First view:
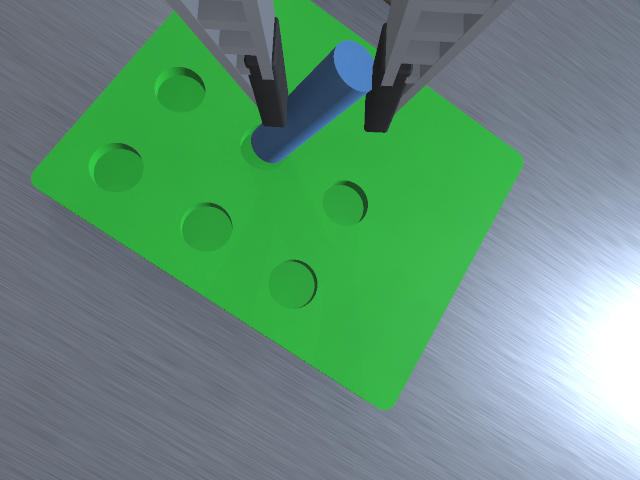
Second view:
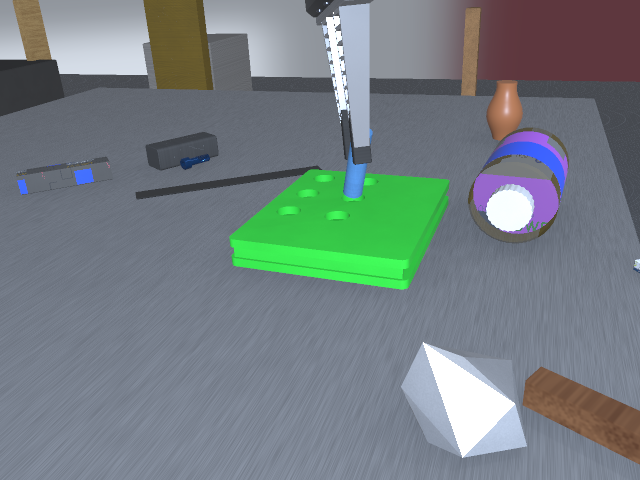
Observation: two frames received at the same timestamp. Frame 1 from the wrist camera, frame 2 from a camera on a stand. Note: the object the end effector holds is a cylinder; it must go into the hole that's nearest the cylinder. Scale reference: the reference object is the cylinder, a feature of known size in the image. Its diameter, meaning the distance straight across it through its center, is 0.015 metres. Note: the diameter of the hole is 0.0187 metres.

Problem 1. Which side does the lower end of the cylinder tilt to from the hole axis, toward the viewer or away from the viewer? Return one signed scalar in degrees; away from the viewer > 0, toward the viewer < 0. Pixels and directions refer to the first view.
-7
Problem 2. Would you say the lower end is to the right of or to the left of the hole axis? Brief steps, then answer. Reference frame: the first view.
Lower end at [269, 144], hole at [264, 147]
Gap along the axis ≈ 5.2 mm
Pushed straight in, it lands at [268, 149]
Its miss has a component of 4.0 px to the right
Scale that way ≈ 2.59 px/mm
Offset = 4.0 / 2.59 = 1.5 mm
=> right
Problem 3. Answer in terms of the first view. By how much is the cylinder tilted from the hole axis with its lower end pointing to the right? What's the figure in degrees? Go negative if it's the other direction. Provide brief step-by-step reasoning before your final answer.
Lower end at [269, 144]
50 mm back along its center line: [344, 76]
If it were straight, that would be at [285, 74]
The difference has a component of 58.9 px to the right
At about 3.61 px/mm, that's 58.9 / 3.61 = 16.3 mm
Its tail end leans asin(16.3 / 50) = 19° that way, so its lower end points to the left
=> -19
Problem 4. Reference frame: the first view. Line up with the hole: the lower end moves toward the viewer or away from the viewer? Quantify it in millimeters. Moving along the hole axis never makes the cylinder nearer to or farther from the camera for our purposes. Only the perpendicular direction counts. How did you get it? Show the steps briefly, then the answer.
The first view: lower end at [269, 144], hole at [264, 147]
The second view: lower end at [352, 192], hole at [353, 197]
Let g be the gap along the axis, d the offset away from the first view's camera, and s the offset to the right in the first view
s ≈ 1.5 mm
In the first view it looks 1.5 mm out along the axis: 0.38 g + 0.93 d - 0.01 s = 1.5
In the second view it looks 4.3 mm out along the axis: 0.93 g + 0.02 d - 0.35 s = 4.3
Solving: g = 5.2 mm, d = -0.5 mm
=> away, 0.5 mm
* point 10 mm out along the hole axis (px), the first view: [266, 137]
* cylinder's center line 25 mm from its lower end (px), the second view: [356, 166]
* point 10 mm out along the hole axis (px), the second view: [353, 185]
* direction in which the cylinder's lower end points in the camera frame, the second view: [-0.09, 0.72, 0.69]
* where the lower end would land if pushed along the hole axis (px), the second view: [352, 198]
